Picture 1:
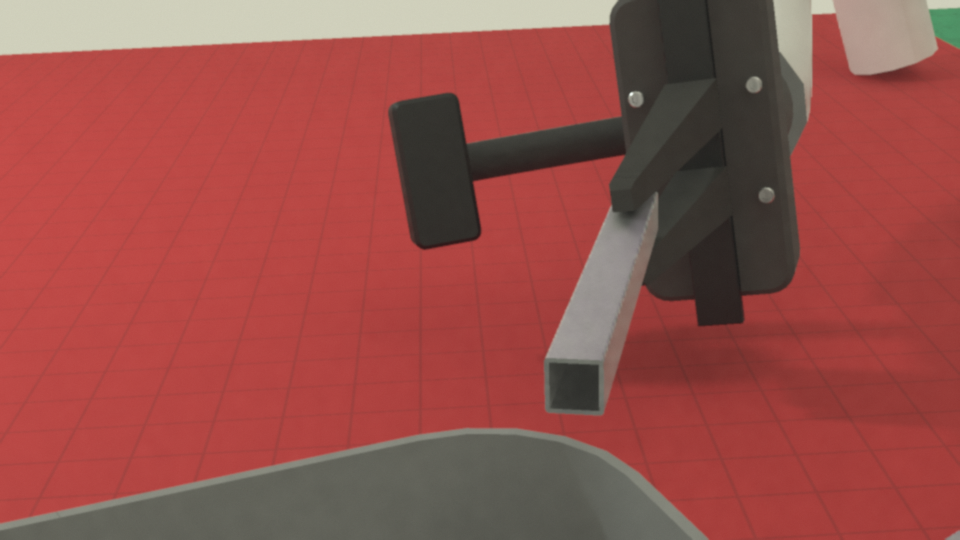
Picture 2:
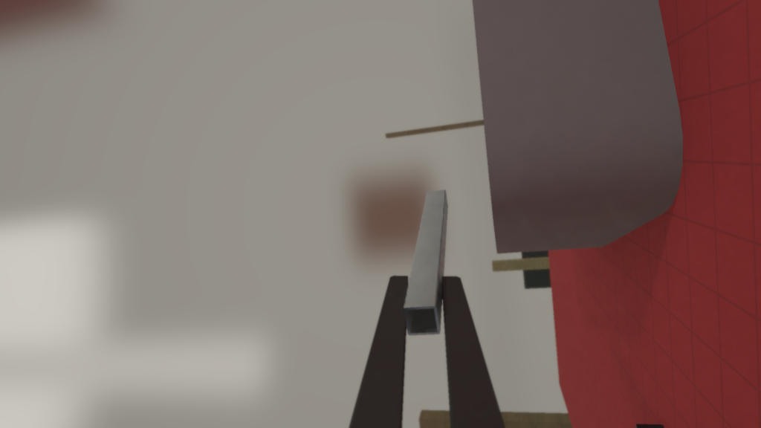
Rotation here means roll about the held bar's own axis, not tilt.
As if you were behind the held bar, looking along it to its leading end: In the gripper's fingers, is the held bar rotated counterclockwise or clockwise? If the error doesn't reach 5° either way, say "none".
Counterclockwise
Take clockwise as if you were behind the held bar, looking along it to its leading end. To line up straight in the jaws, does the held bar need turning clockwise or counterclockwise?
Clockwise
